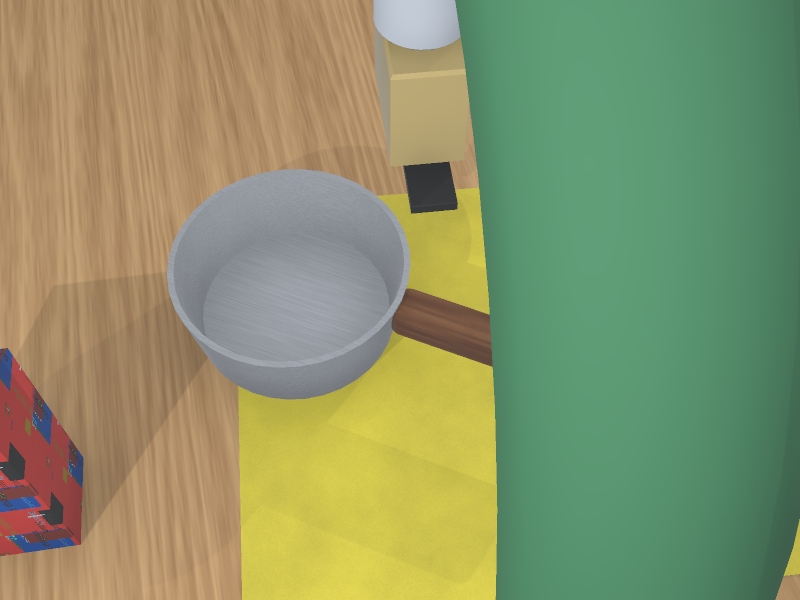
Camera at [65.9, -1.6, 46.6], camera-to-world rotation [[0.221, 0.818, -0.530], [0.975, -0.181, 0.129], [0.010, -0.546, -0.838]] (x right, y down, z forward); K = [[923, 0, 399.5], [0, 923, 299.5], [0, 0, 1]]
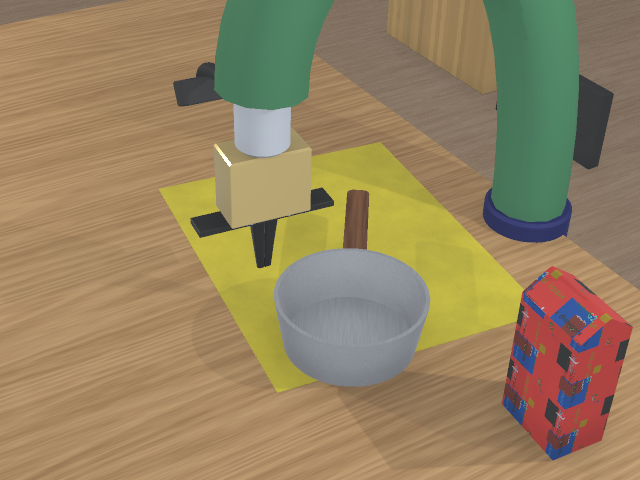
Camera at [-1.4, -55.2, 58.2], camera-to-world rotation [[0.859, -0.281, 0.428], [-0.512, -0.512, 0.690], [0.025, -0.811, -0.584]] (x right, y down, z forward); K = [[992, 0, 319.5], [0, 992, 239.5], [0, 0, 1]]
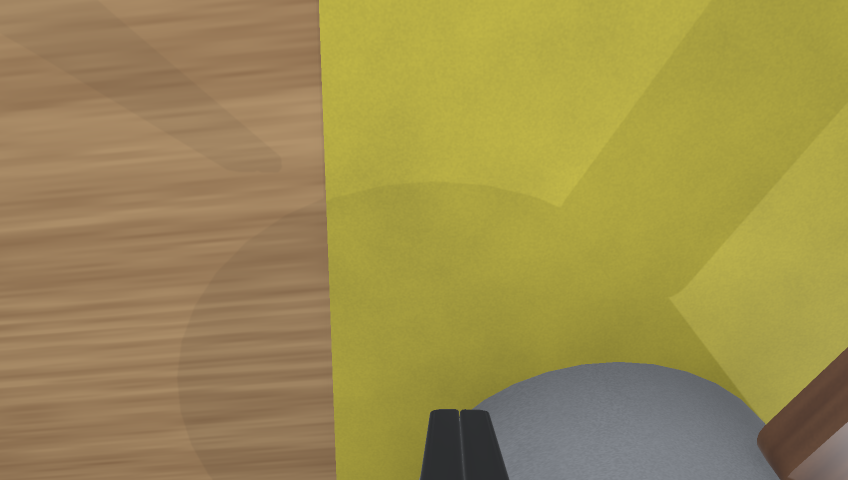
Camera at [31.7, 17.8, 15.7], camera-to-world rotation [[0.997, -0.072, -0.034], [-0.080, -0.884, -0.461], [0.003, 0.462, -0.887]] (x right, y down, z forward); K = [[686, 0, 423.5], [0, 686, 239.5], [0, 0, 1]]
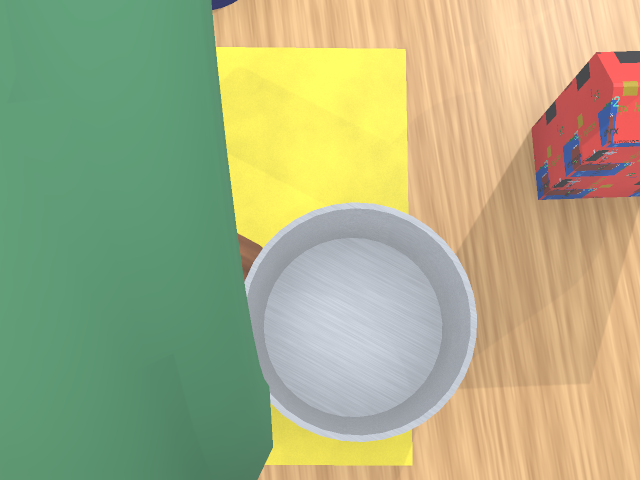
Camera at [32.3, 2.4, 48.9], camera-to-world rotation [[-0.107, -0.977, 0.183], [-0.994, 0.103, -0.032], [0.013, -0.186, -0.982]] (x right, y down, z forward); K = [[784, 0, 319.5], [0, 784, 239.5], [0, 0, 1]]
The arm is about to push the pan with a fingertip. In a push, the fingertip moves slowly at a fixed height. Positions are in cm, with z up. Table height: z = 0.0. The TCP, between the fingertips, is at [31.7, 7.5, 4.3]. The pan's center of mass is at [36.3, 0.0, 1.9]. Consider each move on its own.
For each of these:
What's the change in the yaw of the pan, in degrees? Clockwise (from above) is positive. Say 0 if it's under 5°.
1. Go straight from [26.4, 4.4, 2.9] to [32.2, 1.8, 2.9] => 0
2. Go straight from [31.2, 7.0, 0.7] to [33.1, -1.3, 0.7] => -32
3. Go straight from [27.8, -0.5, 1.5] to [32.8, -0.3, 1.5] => 0
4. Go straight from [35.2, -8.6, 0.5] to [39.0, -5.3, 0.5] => -20
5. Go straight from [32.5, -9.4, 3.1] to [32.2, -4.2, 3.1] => 10
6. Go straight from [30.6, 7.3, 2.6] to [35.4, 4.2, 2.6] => 14
